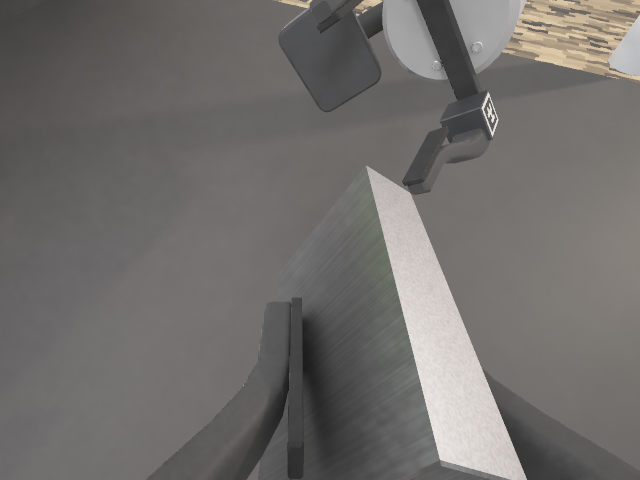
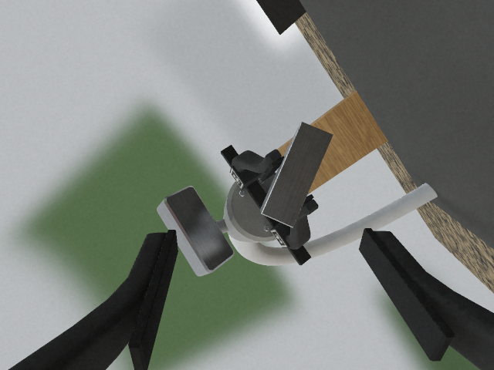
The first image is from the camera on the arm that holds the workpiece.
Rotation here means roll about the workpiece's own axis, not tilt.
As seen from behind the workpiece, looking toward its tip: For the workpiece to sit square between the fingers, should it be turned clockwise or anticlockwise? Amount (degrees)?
31.1 degrees anticlockwise
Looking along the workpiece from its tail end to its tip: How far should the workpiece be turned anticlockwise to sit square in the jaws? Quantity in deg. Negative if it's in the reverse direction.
31.1
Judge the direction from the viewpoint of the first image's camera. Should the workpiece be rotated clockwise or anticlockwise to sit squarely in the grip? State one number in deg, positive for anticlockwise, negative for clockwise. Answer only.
31.1
